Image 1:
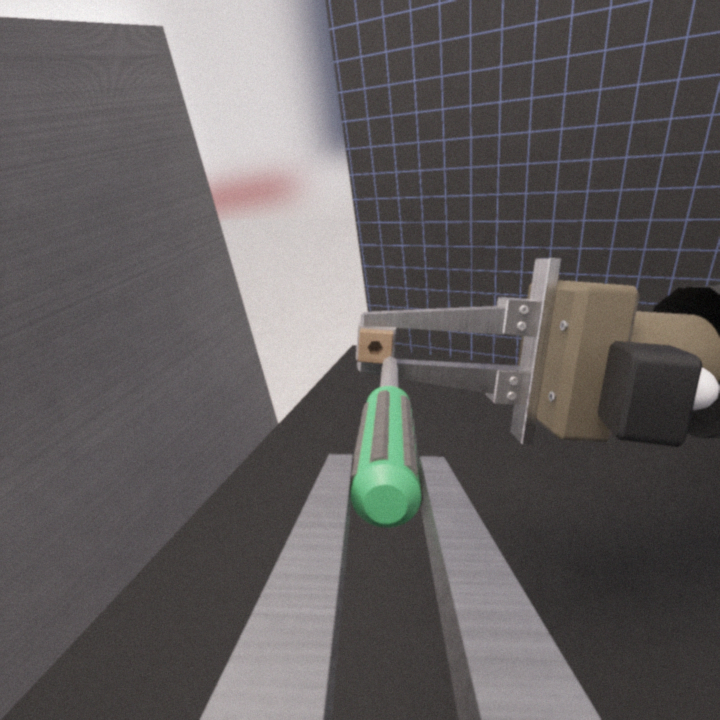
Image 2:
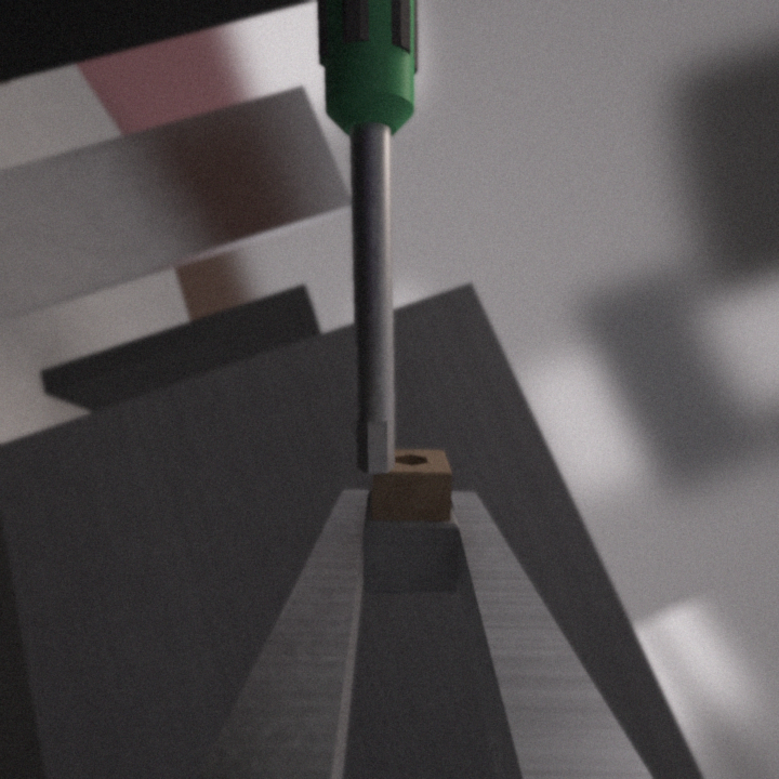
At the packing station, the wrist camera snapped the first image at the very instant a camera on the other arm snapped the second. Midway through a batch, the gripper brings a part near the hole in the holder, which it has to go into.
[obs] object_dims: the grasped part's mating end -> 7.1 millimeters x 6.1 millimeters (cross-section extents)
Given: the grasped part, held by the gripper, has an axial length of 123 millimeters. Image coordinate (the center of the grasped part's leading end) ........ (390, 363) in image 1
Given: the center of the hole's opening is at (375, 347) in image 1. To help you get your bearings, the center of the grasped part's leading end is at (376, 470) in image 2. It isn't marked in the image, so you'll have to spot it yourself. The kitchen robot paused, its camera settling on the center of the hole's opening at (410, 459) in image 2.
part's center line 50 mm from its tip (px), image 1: (389, 395)
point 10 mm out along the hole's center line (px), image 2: (412, 411)
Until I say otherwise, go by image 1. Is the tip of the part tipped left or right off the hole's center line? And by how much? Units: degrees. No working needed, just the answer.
right, 1 deg
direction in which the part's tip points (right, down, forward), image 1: [0.07, -0.23, 0.97]
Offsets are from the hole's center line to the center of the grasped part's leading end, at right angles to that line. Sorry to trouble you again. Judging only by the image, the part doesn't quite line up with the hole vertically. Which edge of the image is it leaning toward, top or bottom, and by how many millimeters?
Bottom, 7.3 mm
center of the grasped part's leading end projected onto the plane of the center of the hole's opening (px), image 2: (376, 471)
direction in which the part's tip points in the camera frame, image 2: [0.01, 0.99, 0.14]
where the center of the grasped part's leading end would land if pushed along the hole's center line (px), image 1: (390, 362)
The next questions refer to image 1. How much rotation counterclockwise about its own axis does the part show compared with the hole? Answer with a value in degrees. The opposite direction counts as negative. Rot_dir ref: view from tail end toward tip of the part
-21
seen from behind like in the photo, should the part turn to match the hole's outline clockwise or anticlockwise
anticlockwise
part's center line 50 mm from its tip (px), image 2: (371, 191)
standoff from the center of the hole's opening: 0.0002 m
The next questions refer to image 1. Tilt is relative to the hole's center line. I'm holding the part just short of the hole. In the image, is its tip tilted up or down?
Up
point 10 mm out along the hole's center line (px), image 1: (374, 351)
